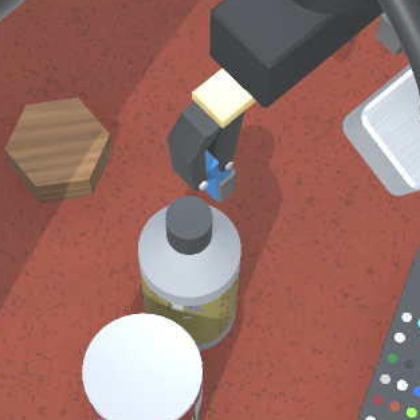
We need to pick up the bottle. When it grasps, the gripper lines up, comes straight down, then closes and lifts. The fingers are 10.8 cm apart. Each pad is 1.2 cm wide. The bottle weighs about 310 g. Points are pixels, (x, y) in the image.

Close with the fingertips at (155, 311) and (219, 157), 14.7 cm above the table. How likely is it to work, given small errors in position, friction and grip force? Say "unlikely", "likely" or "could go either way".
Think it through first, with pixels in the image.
Way in: clear.
The fingers overlap it by 2.2 cm from their tips.
Width at the pads: 2.7 cm
Once gripped, the pads press on it head-on.
Weight: about 310 g
Center of mass: (189, 275), 0.0 cm horizontally from the middle of where it's gripped
The pads can hold that.
Answer: likely
